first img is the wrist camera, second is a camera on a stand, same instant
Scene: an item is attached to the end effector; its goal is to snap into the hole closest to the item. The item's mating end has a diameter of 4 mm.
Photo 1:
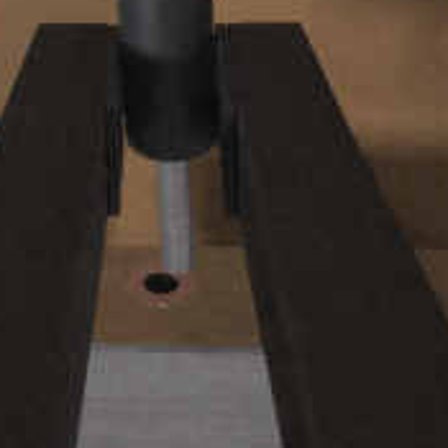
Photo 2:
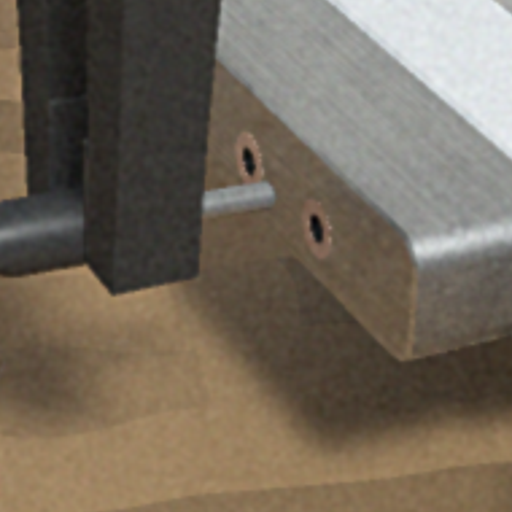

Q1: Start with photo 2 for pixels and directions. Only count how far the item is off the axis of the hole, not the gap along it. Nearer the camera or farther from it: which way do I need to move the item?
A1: Farther from it.
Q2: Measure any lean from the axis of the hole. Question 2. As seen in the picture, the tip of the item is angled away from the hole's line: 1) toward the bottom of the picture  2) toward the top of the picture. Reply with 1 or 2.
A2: 1
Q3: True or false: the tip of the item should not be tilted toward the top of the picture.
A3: False
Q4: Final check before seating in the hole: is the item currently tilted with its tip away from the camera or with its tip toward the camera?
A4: It is tilted with its tip 2.9° away from the camera.
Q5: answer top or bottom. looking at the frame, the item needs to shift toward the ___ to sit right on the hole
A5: bottom
